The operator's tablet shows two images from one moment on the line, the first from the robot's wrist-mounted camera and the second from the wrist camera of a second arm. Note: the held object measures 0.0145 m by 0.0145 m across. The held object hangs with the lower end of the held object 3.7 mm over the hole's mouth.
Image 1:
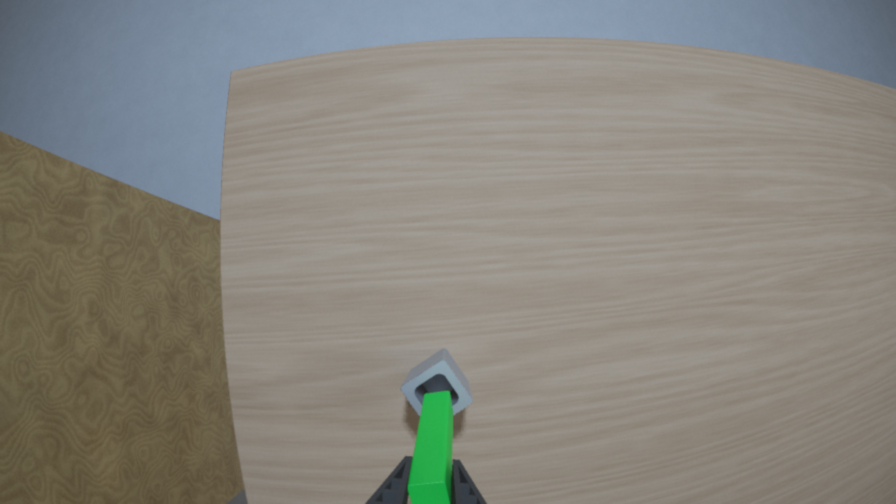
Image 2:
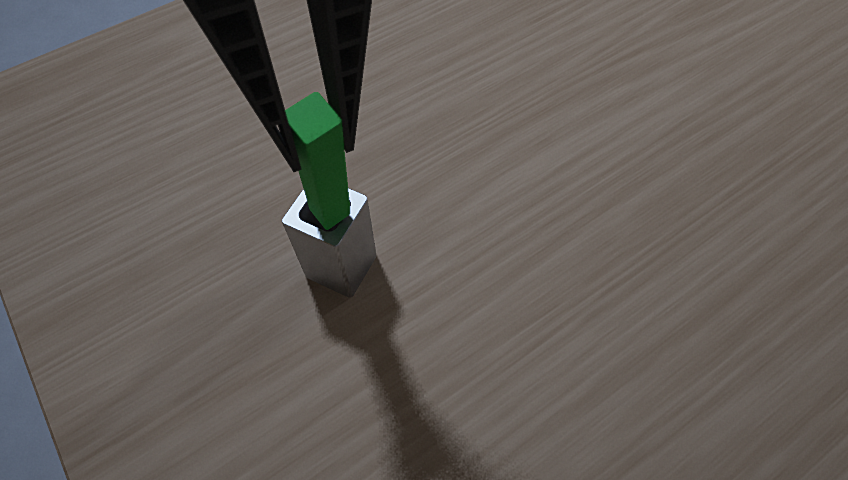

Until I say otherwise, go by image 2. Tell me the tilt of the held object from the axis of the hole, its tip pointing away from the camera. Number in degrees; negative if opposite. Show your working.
Tip at [330, 210]
50 mm back along its center line: [321, 164]
If it were straight, that would be at [311, 143]
The difference has a component of 21.5 px nearer to the camera
At about 2.08 px/mm, that's 21.5 / 2.08 = 10.3 mm
Its rear end leans asin(10.3 / 50) = 12° that way, so its tip points further from the camera
Answer: 12
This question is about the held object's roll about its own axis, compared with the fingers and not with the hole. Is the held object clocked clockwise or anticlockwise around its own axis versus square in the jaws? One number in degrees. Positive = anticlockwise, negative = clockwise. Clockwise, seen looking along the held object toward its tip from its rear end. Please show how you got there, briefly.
Across its tip, its midline runs from [317, 219] to [342, 201]
Square in the fingers, that would run from [315, 216] to [344, 204]
So it's rolled about 14° anticlockwise
Answer: 14
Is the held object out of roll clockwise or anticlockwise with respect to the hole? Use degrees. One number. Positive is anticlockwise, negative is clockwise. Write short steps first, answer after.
Across its tip, its midline runs from [317, 219] to [342, 201]
Matched to the hole, that would run from [322, 223] to [337, 197]
So it's rolled about 24° clockwise
Answer: -24
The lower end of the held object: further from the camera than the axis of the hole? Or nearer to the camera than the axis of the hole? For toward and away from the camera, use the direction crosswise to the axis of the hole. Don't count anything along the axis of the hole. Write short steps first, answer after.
Image 2: tip at [330, 210], hole at [324, 209]
Image 1: tip at [438, 403], hole at [436, 395]
Let g be the gap along the axis, d the offset away from image 2's camera, and s the offset to the right in image 2
s ≈ 2.1 mm
In image 2 it looks -1.2 mm out along the axis: 0.54 g + 0.84 d - 0.01 s = -1.2
In image 1 it looks 4.6 mm out along the axis: 0.22 g - 0.97 d + 0.07 s = 4.6
Solving: g = 3.7 mm, d = -3.8 mm
Answer: Nearer
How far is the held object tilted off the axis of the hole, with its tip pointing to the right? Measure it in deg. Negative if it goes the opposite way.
-1
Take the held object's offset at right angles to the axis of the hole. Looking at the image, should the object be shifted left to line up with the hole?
Yes
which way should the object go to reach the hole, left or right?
left
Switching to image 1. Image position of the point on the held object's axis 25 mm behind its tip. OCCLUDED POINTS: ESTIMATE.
[436, 424]
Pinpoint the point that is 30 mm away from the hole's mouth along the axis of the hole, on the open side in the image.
[434, 407]
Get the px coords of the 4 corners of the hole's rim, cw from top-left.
[411, 390], [441, 370], [461, 399], [431, 419]
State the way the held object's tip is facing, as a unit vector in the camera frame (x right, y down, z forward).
[0.02, -0.09, 1.00]
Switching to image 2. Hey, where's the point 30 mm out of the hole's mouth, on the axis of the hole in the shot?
[314, 172]
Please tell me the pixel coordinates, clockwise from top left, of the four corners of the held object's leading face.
[308, 207], [333, 190], [352, 213], [326, 231]
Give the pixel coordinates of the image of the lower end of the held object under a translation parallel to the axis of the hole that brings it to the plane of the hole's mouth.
[331, 214]
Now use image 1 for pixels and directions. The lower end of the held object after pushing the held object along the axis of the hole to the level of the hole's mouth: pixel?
[438, 402]
